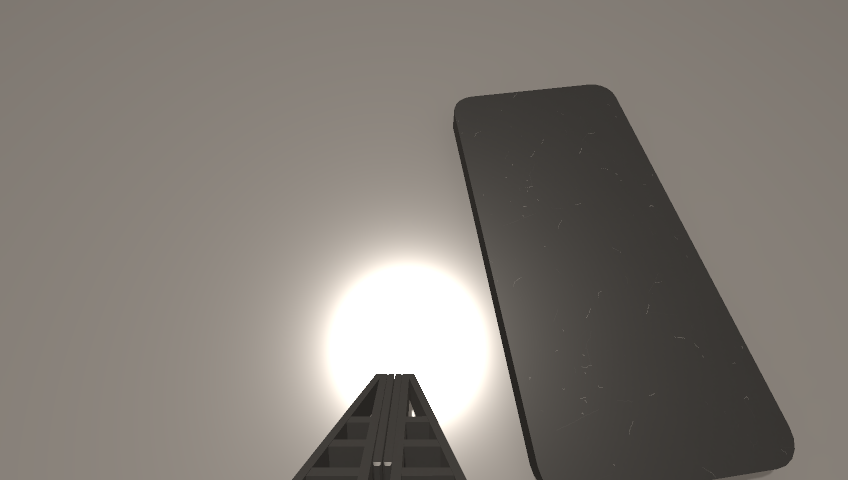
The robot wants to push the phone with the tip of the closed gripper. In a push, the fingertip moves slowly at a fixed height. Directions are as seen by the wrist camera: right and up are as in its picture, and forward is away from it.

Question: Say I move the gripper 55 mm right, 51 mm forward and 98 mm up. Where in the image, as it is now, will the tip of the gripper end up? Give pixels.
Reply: (529, 118)

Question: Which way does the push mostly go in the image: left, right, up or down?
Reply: up

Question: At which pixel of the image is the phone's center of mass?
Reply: (581, 242)

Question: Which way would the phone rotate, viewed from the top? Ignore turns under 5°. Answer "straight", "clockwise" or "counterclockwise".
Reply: clockwise

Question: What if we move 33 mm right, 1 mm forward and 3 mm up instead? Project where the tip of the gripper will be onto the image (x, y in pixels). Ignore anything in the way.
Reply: (501, 374)
